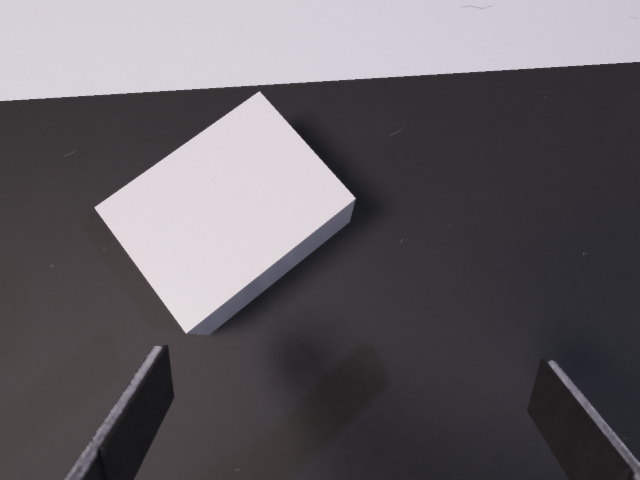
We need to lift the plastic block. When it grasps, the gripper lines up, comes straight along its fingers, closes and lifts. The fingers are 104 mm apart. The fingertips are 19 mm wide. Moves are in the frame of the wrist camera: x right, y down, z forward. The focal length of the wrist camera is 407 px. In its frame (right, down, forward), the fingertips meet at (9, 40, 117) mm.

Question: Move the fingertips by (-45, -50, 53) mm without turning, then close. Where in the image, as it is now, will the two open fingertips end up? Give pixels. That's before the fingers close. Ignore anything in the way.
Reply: (110, 210) and (358, 219)

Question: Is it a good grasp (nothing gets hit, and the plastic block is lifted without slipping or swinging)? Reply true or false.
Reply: true
